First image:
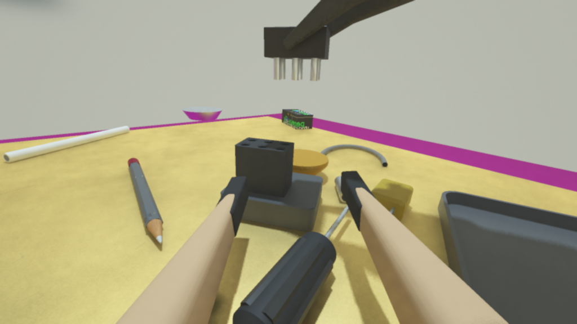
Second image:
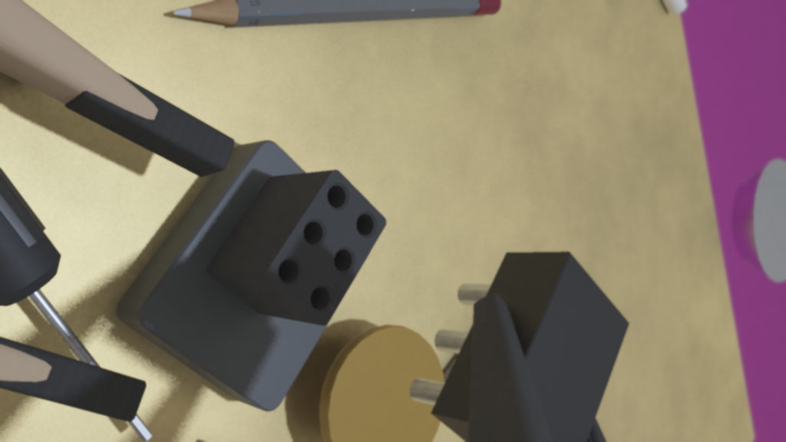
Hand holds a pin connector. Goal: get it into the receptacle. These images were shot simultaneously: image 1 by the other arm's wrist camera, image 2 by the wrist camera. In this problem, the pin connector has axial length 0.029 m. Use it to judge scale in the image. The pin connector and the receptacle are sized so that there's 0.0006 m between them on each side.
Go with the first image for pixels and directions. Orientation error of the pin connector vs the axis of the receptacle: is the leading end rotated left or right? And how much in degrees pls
right, 2°
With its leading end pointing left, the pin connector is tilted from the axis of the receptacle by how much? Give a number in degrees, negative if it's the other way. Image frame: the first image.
-2
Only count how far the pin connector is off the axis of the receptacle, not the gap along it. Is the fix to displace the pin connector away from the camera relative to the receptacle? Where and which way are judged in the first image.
No
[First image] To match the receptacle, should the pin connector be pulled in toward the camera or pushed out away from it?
Pulled in
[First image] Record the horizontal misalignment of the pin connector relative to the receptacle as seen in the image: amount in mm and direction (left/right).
19.2 mm right
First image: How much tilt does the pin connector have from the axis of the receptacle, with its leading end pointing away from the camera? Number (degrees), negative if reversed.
1
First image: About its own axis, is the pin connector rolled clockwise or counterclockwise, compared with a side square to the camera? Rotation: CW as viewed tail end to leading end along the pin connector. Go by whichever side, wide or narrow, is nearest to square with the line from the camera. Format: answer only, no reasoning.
clockwise
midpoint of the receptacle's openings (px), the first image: [265, 143]
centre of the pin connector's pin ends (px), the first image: [297, 79]
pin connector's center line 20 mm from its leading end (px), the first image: [298, 46]
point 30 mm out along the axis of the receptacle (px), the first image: [266, 97]
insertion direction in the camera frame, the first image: [-0.05, 0.94, 0.35]
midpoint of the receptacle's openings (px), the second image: [330, 247]
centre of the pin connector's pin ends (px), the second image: [458, 354]
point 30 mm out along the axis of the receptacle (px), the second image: [407, 249]
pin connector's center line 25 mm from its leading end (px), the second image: [551, 367]
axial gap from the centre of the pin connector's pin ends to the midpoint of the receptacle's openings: 41.5 mm
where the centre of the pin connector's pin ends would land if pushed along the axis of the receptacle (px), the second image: [344, 333]
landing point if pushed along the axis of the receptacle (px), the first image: [293, 140]
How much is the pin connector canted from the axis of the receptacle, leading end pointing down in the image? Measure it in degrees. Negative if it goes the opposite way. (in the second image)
2
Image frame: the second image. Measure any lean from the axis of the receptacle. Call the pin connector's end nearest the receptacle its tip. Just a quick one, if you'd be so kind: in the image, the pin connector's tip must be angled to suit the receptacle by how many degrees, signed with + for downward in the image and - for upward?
-2°
